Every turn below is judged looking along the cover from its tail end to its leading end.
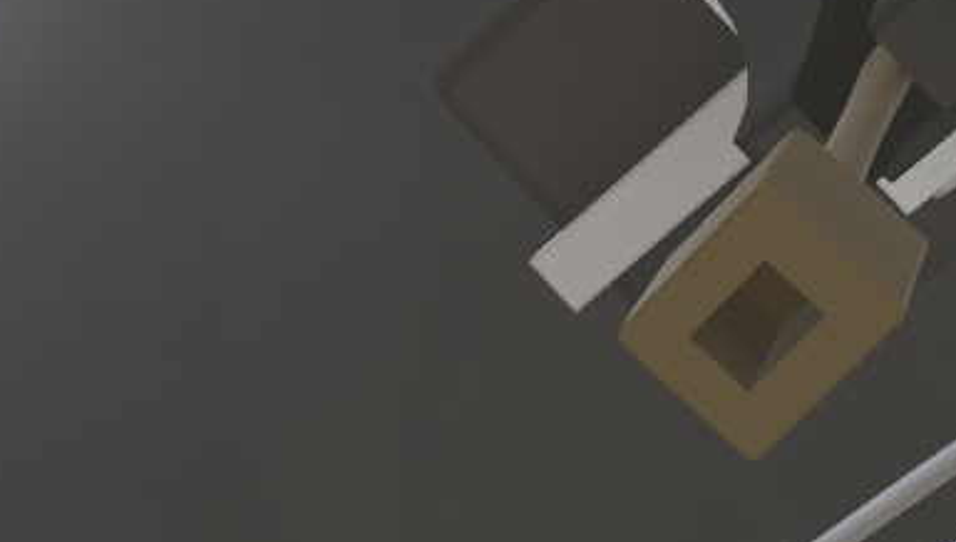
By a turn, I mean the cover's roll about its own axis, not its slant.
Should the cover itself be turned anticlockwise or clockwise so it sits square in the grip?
anticlockwise
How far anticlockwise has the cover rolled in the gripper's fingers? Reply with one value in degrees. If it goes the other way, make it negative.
-5.1
